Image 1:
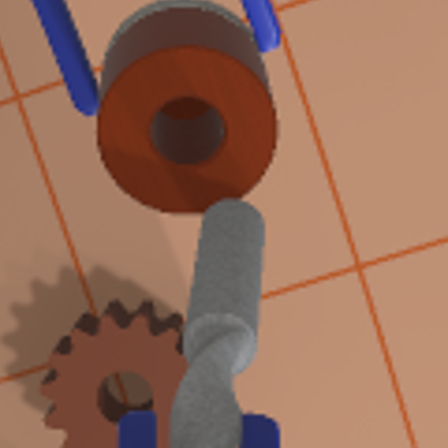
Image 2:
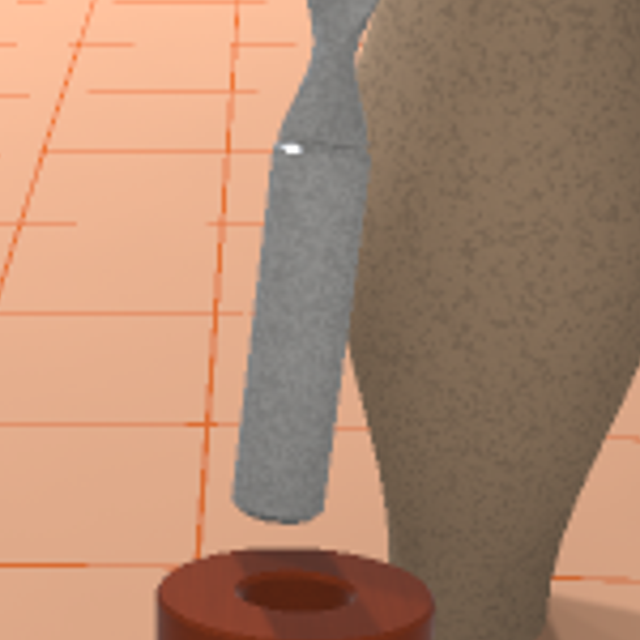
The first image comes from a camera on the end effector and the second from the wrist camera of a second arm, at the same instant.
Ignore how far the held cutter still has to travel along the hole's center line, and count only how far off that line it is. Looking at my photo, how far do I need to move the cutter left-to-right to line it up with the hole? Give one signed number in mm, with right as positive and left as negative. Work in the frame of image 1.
-4.9 mm
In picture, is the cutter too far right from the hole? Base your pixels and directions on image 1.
Yes
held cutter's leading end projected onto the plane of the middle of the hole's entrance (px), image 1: [232, 217]
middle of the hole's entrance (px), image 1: [187, 132]
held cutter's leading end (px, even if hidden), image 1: [233, 225]
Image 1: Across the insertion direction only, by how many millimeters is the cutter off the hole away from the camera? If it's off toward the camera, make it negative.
+12.6 mm
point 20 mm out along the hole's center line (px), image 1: [190, 188]
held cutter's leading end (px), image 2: [276, 511]
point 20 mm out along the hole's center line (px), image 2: [303, 359]
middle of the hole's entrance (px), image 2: [296, 590]
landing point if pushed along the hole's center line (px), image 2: [275, 540]
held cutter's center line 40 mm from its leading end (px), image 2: [331, 74]
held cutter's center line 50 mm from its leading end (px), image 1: [210, 423]
